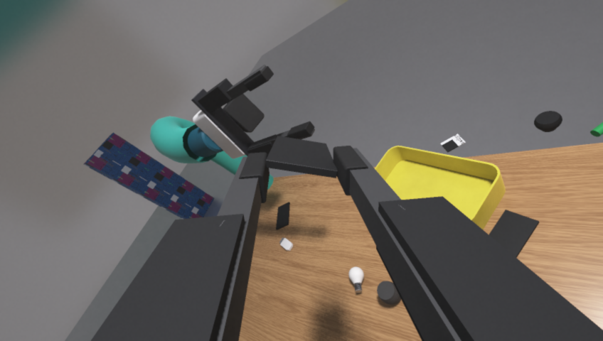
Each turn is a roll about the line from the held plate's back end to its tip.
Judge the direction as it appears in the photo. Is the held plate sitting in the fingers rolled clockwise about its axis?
Yes
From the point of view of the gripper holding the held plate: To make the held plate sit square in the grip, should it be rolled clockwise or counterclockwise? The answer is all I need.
Counterclockwise
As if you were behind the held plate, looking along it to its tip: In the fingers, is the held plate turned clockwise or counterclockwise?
Clockwise
